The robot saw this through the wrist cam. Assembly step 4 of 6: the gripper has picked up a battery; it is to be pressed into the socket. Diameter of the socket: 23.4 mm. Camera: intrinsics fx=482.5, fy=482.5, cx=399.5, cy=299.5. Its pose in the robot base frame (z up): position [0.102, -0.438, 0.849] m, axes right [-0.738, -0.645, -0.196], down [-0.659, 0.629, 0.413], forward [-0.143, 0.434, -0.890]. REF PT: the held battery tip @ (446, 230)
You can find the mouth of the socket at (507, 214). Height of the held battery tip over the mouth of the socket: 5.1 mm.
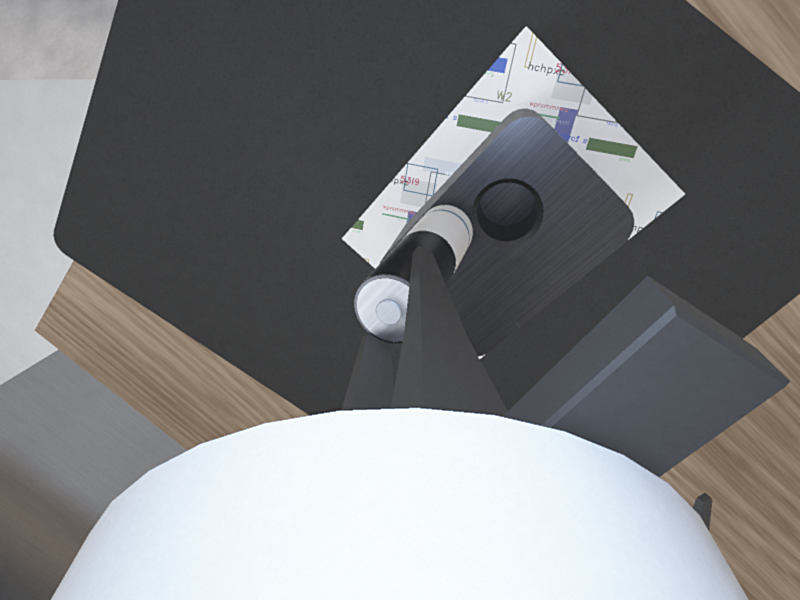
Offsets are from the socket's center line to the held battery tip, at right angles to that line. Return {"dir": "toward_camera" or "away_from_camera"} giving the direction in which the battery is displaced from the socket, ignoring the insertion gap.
{"dir": "away_from_camera"}
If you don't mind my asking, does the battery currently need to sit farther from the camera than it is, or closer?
closer
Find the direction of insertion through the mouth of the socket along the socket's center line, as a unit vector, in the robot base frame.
[0.00, 0.00, -1.00]
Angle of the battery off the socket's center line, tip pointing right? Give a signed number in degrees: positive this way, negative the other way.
5.9
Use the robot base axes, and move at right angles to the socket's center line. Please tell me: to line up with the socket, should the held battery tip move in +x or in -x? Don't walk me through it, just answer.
-x
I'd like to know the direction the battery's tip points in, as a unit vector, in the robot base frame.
[-0.06, -0.09, -0.99]
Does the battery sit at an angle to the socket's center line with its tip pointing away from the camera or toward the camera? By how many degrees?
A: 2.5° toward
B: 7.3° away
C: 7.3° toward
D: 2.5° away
A
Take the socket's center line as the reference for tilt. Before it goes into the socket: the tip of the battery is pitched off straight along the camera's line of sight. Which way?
Toward the lens
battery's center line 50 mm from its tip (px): (410, 281)
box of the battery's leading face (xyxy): [420, 204, 472, 255]
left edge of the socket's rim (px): (477, 208)
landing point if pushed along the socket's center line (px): (447, 227)
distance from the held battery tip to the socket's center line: 24 mm
